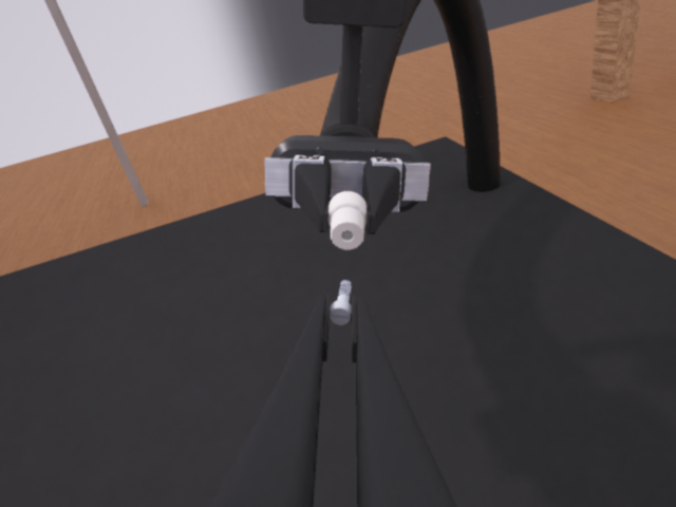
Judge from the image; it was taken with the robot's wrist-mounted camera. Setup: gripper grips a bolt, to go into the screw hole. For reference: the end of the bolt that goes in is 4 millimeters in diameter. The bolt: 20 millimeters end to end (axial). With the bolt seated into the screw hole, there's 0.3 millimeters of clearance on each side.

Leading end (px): (346, 284)
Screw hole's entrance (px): (347, 236)
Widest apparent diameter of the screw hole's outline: 11 px
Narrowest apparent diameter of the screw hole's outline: 10 px
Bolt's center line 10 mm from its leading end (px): (343, 299)
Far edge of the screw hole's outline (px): (347, 241)
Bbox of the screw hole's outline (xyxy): [341, 231, 353, 241]
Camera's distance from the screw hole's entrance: 19.4 cm
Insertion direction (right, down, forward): [0.02, -0.56, 0.83]
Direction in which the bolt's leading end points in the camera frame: [0.12, -0.48, 0.87]
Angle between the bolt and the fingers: 7°
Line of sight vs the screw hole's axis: 32°
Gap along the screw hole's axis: 26 mm
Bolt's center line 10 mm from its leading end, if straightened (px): (345, 302)

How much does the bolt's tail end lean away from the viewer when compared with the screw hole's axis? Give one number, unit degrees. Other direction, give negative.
-6

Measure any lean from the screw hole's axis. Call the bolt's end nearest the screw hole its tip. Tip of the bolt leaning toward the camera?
No

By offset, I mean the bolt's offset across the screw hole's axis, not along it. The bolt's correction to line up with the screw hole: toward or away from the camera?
Toward

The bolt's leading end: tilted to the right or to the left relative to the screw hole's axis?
Right

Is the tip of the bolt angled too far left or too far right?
Too far right
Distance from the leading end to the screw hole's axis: 4 mm
